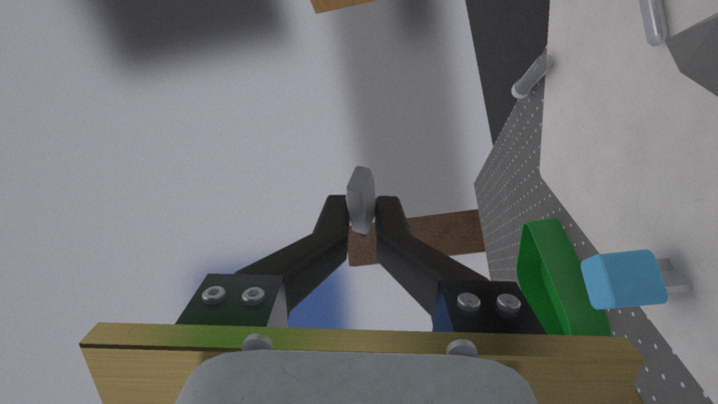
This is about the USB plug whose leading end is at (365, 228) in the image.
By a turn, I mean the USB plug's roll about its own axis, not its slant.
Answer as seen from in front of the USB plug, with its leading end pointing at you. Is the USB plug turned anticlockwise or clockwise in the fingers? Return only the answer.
anticlockwise
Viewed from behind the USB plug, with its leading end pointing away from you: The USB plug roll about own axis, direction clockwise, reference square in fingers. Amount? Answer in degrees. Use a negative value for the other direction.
19
